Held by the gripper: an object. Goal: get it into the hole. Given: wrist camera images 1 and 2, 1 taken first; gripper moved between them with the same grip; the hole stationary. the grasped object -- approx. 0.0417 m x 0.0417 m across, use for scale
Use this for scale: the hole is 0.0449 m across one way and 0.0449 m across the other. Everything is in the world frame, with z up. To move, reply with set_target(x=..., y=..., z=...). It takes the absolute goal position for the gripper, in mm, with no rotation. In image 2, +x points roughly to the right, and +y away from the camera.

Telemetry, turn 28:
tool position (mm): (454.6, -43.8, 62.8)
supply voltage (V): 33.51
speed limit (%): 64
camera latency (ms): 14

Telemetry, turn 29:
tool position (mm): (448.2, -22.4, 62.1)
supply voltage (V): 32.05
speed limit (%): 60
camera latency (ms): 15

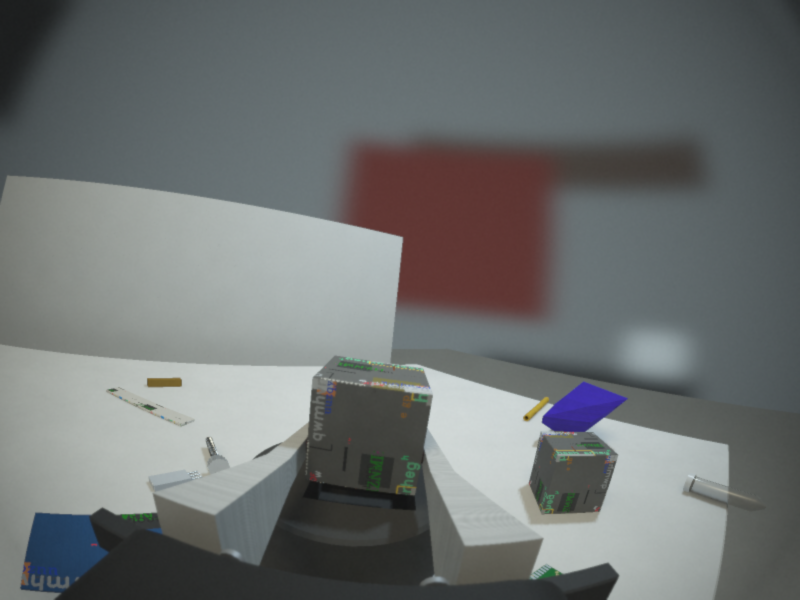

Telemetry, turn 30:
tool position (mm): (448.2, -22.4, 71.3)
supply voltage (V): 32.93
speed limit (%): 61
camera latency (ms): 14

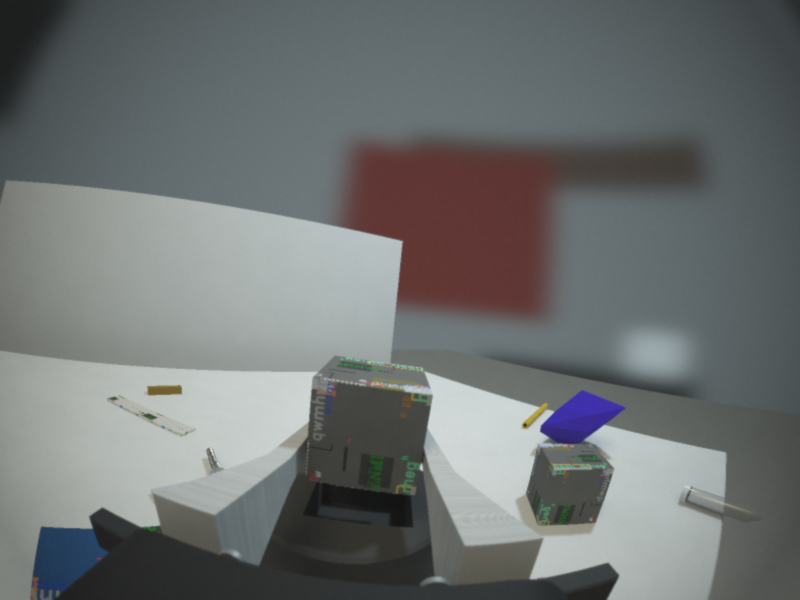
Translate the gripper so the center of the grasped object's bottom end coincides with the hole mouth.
set_target(x=448.1, y=-19.4, z=52.7)
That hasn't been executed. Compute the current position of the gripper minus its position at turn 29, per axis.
(0.0, 0.0, 9.2)
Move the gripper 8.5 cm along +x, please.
set_target(x=533.2, y=-22.4, z=71.3)
